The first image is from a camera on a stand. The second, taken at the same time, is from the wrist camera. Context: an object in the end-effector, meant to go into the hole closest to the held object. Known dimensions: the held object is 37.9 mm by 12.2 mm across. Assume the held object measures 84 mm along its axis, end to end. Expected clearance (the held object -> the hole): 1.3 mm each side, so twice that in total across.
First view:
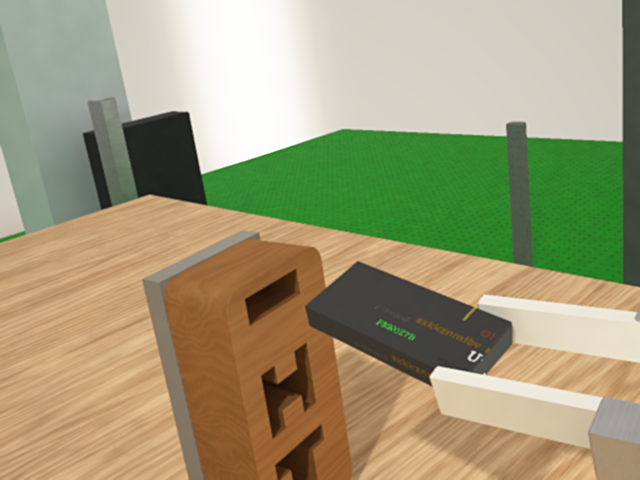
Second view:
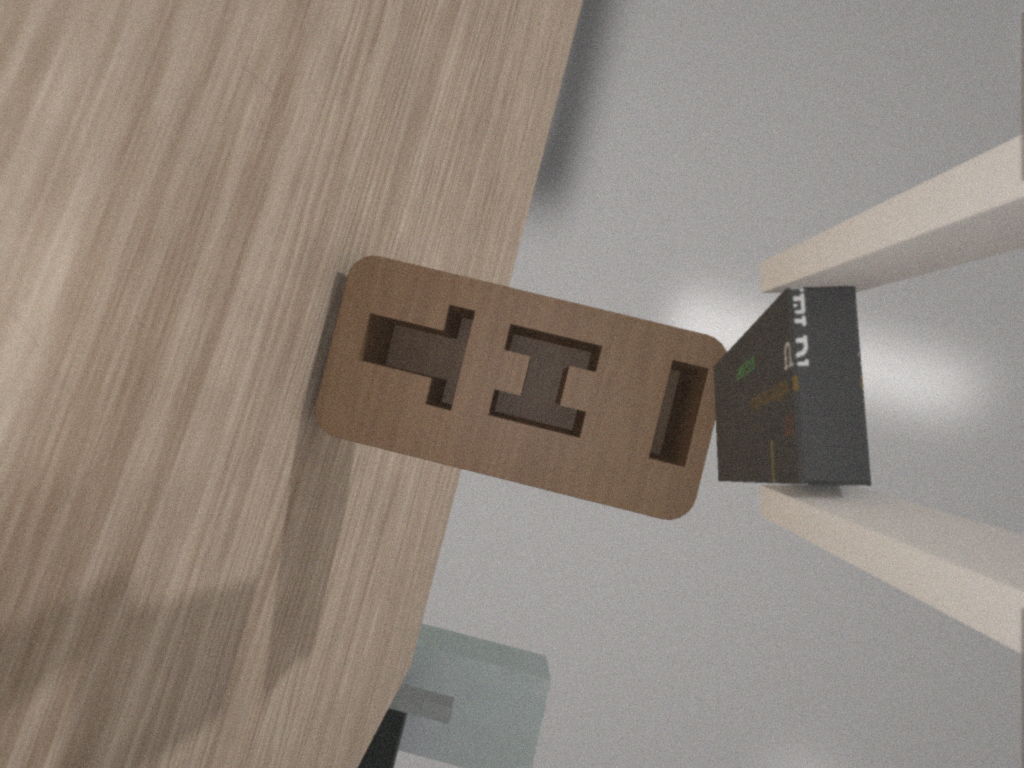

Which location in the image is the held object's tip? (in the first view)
(332, 292)
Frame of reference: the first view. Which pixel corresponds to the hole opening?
(273, 296)
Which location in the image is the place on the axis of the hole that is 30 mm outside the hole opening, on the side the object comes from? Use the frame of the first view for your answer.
(320, 304)
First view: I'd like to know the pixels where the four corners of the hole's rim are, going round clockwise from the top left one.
(244, 298), (296, 268), (300, 293), (249, 326)
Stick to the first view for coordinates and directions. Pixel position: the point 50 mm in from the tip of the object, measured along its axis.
(419, 330)
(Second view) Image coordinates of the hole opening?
(678, 413)
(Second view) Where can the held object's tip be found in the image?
(734, 423)
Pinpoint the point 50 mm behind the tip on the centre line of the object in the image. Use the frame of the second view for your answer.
(778, 404)
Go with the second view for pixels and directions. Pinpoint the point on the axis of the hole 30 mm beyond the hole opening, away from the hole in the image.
(701, 417)
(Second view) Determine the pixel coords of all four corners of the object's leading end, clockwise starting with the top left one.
(715, 368), (749, 368), (754, 479), (720, 478)
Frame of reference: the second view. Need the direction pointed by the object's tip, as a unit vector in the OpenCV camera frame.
[0.17, 0.16, 0.97]
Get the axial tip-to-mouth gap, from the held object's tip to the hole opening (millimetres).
39.2 mm
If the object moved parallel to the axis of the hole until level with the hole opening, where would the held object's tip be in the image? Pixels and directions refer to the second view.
(699, 417)
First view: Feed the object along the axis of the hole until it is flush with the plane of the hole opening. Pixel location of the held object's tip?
(270, 281)
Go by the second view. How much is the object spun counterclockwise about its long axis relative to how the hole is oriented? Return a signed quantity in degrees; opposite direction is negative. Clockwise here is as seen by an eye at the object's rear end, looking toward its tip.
13.8
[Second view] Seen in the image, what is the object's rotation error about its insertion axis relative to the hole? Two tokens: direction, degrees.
anticlockwise 13.8
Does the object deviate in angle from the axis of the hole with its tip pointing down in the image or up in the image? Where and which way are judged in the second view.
down
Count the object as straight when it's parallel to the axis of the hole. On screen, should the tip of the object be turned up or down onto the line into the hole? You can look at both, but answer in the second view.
up
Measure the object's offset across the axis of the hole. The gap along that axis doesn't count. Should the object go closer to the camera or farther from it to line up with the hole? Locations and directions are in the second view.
Closer
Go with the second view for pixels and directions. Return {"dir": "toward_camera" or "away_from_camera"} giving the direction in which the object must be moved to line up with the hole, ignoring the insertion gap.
{"dir": "toward_camera"}
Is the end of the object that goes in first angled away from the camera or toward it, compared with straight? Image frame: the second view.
away
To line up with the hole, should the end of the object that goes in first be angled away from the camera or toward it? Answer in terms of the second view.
toward
